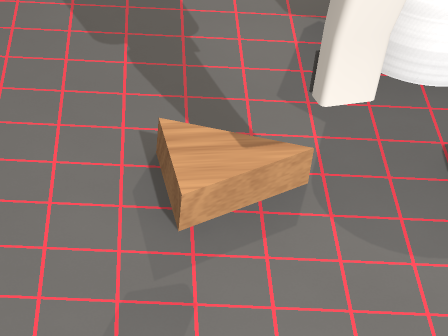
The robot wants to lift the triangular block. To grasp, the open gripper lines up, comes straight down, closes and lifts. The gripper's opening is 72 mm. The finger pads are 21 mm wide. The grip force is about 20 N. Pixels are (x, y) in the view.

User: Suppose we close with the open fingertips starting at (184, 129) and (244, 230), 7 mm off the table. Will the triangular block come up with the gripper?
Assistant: Yes
